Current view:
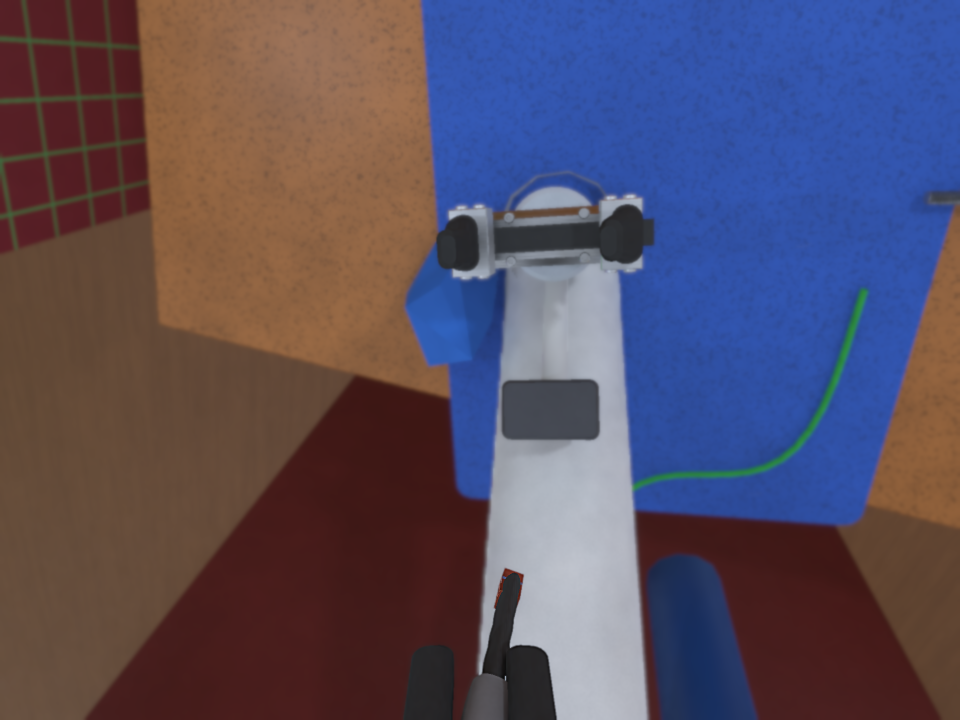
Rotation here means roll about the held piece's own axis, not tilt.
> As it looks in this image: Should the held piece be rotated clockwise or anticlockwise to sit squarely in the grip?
anticlockwise
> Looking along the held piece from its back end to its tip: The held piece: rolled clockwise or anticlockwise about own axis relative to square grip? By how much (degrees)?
clockwise, 16 deg
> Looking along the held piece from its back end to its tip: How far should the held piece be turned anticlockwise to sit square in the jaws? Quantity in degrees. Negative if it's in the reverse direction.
+16
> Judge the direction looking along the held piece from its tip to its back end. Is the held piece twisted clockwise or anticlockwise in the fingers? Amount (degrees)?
anticlockwise, 16 deg
